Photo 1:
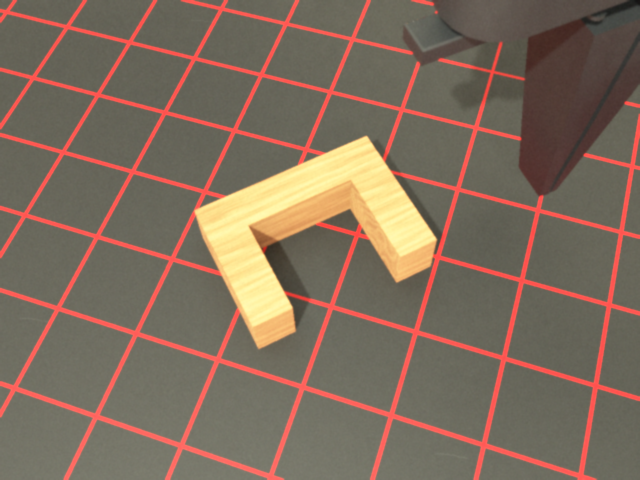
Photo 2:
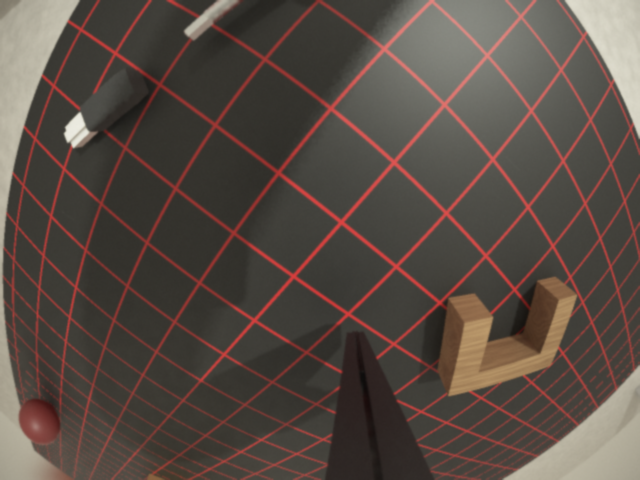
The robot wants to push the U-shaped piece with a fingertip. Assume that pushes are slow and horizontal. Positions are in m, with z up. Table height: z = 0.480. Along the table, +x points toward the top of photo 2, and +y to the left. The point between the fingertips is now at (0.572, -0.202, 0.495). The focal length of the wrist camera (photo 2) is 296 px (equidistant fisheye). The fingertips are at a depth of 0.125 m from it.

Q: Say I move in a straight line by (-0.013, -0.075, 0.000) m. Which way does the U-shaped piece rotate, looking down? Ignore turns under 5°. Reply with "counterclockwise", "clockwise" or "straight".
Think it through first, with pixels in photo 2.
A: The push goes from (354, 342) to (492, 350).
In photo 2, it goes mostly right.
The center of mass is at (505, 344). Projected to the push's height, it's at (509, 349).
The push's line passes through the center of mass.
Pushing right, through the center of mass, slides it with almost no turn.
Answer: straight

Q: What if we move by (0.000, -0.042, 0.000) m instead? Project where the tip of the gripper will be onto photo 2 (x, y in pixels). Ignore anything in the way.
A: (444, 337)

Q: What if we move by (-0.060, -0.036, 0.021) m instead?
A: (415, 442)

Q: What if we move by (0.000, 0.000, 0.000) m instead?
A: (353, 342)
